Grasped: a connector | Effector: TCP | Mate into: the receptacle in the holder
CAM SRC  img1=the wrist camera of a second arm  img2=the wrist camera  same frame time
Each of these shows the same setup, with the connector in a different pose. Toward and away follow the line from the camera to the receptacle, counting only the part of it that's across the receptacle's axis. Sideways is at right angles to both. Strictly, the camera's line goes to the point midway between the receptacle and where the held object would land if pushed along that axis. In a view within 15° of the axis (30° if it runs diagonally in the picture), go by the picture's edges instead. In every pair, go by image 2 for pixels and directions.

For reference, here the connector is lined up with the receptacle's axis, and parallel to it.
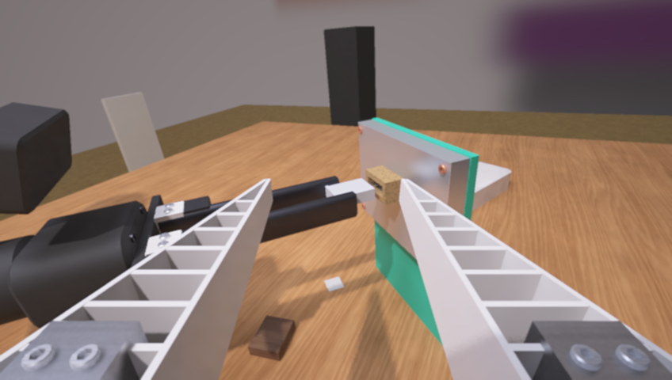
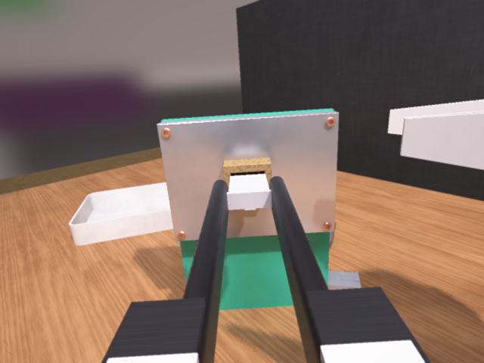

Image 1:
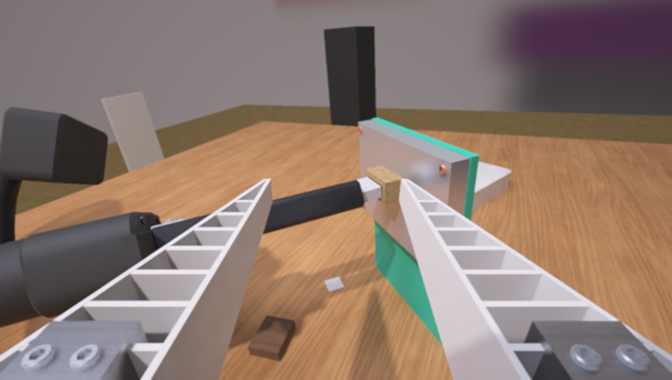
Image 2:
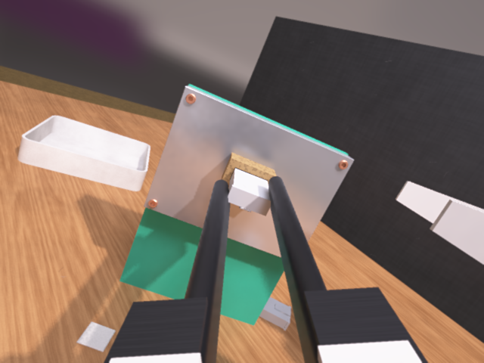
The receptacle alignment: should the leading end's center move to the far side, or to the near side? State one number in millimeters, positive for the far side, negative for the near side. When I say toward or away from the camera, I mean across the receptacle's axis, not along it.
0
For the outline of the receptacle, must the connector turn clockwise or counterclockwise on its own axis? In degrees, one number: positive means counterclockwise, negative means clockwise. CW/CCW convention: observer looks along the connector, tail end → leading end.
0
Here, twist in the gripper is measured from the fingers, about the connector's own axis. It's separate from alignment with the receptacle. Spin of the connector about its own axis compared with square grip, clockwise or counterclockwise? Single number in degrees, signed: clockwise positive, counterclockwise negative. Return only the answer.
27
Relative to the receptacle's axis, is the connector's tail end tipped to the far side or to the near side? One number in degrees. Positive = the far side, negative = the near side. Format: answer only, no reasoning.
2
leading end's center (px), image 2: (248, 180)
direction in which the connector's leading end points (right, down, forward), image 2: [-0.01, -0.36, 0.93]

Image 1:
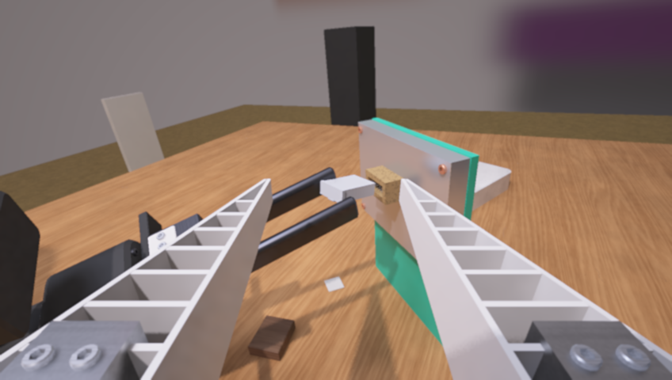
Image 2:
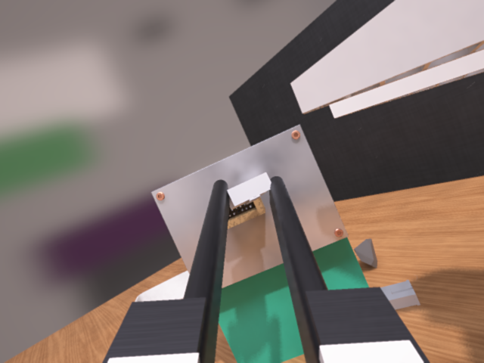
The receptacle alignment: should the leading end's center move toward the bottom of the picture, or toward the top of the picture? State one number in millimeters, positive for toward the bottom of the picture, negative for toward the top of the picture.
11
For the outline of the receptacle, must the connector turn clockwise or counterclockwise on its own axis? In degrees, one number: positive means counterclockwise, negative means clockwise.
-1
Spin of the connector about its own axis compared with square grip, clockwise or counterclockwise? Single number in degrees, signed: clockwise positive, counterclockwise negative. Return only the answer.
-22
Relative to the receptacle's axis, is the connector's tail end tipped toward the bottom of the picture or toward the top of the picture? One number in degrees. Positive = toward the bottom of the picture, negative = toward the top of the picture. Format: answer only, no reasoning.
-15
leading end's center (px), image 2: (243, 196)
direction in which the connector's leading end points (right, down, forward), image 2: [-0.12, 0.19, 0.97]

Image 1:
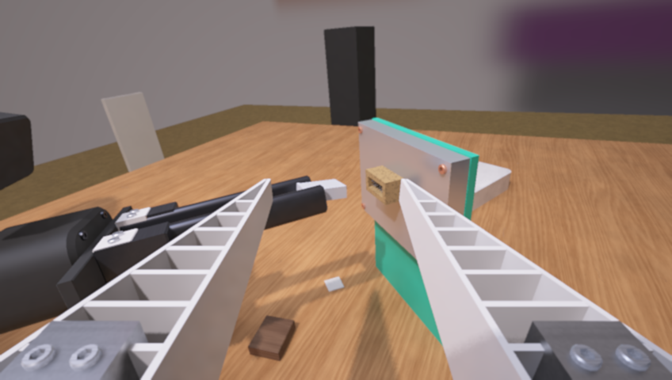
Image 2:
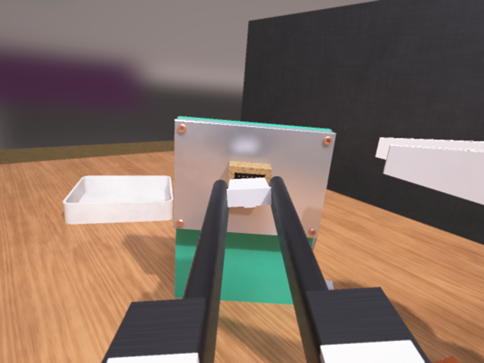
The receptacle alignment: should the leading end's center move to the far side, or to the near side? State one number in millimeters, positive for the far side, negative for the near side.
5
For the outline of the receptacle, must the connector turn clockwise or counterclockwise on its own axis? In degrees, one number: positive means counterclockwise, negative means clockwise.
-8
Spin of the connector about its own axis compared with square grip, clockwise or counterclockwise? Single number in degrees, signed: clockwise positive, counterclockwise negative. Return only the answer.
1
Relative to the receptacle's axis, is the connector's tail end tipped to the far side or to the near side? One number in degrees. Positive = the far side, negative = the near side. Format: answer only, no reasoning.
-6
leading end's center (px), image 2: (247, 185)
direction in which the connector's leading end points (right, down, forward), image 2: [-0.03, -0.19, 0.98]

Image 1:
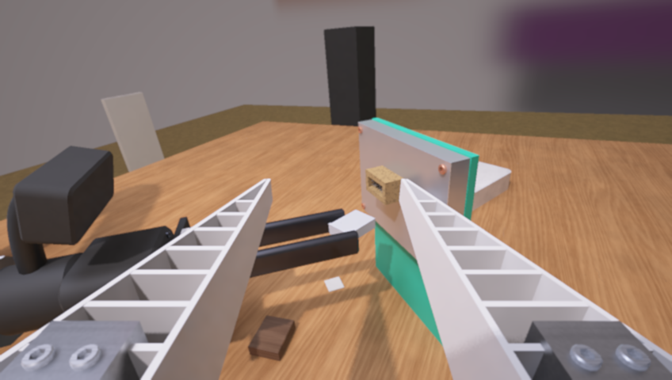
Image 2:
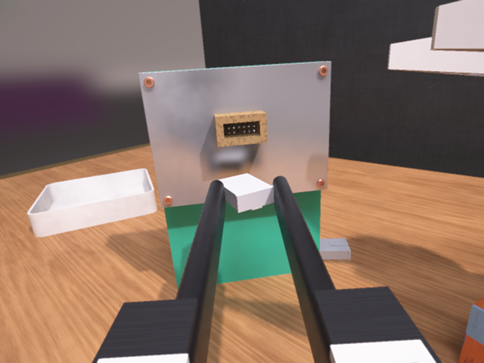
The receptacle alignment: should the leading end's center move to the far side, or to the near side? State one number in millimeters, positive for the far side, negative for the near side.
-26
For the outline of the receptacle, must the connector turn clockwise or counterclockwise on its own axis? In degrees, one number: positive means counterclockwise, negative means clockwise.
0
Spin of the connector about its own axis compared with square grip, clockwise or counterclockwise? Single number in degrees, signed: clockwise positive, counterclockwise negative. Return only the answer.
0
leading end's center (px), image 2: (232, 183)
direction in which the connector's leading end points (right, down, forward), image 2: [-0.48, -0.27, 0.84]

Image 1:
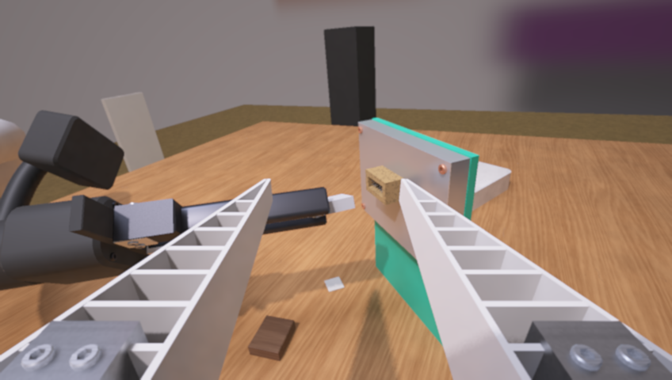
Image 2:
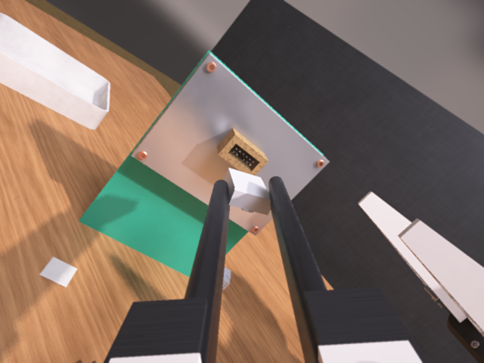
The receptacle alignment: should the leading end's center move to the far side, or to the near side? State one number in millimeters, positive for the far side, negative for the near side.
-3
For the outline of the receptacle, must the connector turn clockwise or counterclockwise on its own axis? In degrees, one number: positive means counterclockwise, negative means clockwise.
-19
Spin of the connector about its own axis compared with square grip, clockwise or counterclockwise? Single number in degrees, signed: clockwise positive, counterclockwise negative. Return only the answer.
26
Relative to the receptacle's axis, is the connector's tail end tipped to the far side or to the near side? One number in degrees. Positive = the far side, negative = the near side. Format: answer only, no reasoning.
-1
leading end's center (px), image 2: (242, 178)
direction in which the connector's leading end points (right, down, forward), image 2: [-0.18, -0.42, 0.89]
